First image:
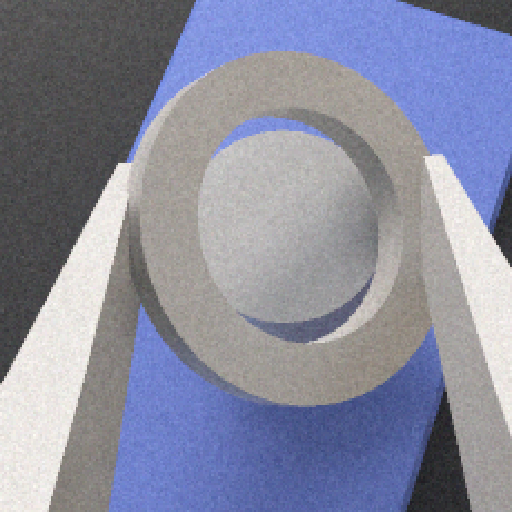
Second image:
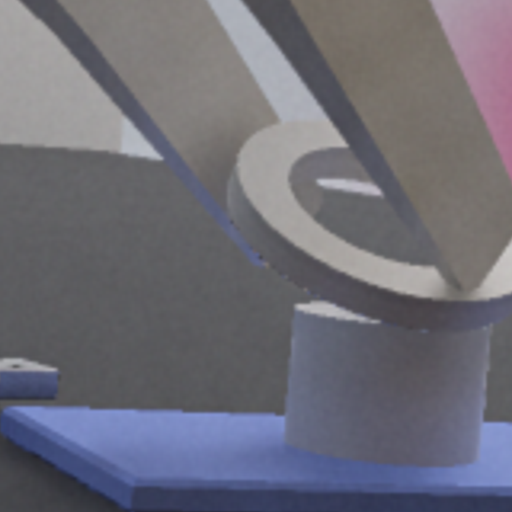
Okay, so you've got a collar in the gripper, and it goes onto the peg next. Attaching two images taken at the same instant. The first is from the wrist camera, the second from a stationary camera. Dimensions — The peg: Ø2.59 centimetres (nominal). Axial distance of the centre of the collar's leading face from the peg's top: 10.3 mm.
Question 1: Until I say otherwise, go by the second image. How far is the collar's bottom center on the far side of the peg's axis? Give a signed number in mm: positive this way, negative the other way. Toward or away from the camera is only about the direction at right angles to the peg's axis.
-2.8
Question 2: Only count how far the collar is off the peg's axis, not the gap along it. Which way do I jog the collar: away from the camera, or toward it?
away
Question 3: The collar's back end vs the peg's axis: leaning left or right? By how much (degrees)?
Right, 15°
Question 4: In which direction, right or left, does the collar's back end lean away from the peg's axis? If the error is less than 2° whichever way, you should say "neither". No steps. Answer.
Right
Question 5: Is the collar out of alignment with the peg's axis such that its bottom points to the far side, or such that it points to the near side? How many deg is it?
Far side, 27°
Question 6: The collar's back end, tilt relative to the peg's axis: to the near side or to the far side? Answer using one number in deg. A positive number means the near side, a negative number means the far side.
27
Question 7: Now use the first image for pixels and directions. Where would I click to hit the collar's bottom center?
(282, 229)
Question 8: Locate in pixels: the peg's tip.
(283, 223)
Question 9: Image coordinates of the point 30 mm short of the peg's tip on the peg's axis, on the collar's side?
(286, 134)
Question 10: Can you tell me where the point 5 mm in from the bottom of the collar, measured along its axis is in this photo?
(303, 223)
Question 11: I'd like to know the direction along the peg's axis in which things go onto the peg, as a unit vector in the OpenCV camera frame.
[0.06, 0.38, 0.92]
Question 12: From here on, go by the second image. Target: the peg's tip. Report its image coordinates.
(392, 315)
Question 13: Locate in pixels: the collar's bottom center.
(375, 237)
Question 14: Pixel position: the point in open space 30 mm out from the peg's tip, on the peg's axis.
(411, 90)
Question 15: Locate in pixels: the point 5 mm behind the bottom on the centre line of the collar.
(388, 206)
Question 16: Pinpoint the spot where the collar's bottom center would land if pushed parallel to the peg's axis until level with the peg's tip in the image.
(369, 315)
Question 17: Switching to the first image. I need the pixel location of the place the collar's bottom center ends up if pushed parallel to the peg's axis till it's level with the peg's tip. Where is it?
(281, 254)
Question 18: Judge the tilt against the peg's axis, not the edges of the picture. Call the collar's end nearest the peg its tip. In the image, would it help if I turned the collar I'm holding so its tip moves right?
Yes
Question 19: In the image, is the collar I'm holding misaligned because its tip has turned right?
No
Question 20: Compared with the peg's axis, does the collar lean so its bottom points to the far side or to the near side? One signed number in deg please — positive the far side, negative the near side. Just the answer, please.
8
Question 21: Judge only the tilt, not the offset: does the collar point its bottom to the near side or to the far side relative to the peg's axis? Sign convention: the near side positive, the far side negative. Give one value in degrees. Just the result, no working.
-8
